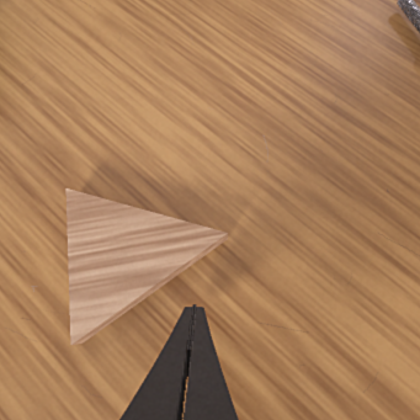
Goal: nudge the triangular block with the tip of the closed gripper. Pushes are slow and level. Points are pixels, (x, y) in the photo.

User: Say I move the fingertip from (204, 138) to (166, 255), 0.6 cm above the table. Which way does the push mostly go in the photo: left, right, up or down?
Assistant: down

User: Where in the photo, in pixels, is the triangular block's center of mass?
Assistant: (126, 254)

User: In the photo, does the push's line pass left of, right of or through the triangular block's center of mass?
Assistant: Right of it

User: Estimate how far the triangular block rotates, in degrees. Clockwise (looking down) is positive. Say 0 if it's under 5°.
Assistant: 38
